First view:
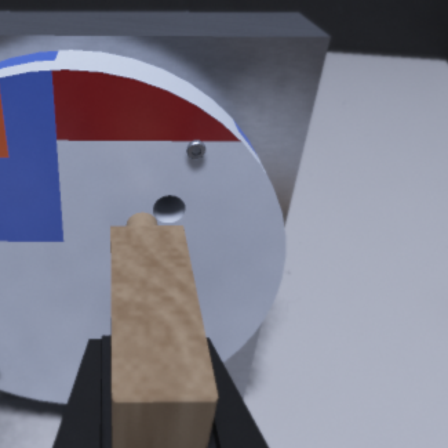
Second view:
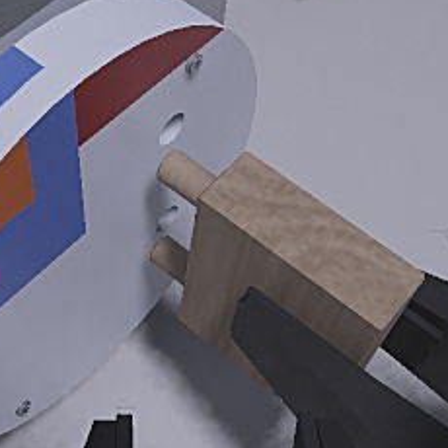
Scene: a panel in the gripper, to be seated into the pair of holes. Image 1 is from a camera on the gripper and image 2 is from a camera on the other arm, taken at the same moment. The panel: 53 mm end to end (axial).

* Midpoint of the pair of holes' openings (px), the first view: (164, 263)
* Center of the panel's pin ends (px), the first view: (139, 276)
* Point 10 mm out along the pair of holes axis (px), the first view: (167, 290)
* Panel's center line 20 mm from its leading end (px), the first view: (144, 338)
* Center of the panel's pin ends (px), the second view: (162, 208)
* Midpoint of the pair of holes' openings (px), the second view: (169, 177)
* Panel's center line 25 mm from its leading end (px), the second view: (254, 277)
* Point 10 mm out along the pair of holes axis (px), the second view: (204, 203)
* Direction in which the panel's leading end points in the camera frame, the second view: [-0.76, -0.58, 0.30]
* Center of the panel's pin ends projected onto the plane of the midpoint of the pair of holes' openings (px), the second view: (149, 198)
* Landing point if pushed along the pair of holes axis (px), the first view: (139, 267)
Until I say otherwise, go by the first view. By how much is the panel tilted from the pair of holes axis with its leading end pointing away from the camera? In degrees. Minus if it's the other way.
-2
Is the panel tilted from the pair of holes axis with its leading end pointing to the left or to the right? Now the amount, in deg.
1 degree left
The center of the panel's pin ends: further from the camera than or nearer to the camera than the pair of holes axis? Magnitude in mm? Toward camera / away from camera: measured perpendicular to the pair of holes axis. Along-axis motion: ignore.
0.5 mm further
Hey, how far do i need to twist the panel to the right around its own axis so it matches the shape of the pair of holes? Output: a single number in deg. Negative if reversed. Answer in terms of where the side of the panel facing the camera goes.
0
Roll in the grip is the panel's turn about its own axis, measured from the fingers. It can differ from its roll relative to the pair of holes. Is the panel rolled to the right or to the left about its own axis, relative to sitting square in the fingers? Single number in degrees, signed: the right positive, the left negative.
0
